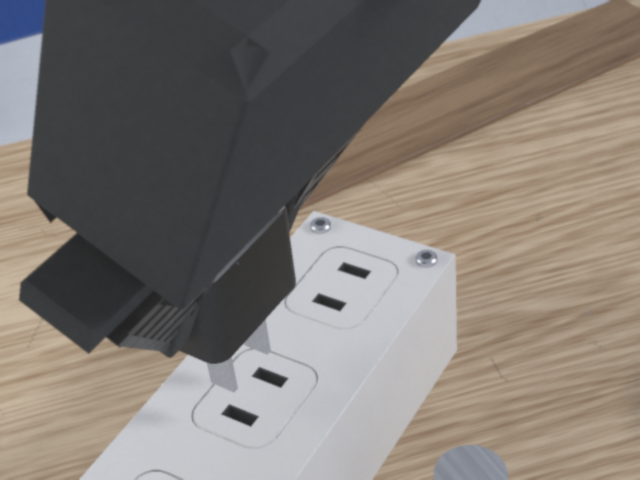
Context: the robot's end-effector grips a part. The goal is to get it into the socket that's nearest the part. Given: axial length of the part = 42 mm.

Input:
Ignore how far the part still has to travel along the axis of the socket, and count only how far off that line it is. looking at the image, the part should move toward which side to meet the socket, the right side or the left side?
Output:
the right side
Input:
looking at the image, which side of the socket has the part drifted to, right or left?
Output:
left
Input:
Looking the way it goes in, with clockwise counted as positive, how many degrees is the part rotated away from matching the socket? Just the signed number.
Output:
+2
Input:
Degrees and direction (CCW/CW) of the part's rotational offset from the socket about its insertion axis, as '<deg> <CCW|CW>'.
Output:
2 CW
